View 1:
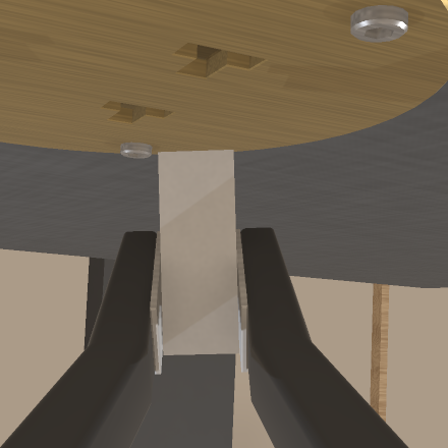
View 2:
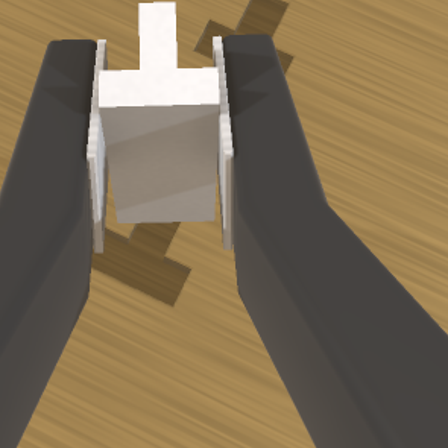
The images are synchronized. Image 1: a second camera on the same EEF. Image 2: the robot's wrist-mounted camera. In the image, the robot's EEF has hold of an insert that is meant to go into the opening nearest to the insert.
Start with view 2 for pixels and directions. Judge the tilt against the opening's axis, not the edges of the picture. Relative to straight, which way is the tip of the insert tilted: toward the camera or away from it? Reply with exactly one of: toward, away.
toward

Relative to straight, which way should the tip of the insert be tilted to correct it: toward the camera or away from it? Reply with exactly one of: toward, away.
away

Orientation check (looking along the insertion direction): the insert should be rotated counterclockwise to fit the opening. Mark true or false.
False

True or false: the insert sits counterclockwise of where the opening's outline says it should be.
True.

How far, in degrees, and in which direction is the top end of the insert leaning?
5° to the left

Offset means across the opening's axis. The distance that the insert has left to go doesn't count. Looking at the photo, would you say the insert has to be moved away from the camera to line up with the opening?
No

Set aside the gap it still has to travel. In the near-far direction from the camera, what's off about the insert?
It's too far from the camera.

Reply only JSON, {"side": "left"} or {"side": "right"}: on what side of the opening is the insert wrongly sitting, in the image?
{"side": "right"}

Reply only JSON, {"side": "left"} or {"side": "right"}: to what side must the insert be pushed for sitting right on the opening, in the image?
{"side": "left"}
